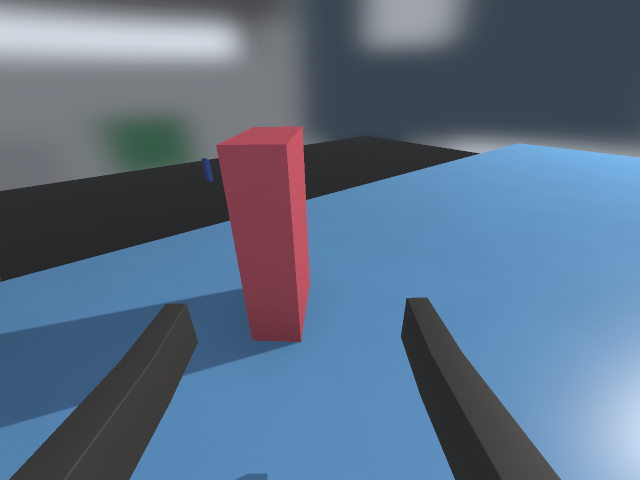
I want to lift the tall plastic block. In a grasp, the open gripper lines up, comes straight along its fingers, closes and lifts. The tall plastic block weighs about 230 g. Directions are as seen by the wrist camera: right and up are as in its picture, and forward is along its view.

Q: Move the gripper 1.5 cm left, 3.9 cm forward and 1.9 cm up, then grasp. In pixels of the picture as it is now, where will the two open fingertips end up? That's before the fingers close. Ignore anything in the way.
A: (195, 268) and (354, 264)

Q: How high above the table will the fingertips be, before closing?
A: 6.1 cm

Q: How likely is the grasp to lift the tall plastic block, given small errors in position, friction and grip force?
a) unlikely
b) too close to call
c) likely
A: a

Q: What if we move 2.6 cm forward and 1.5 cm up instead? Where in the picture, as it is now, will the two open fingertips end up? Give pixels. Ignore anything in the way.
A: (216, 278) and (388, 274)

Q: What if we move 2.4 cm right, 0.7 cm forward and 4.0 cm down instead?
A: (254, 412) and (454, 407)
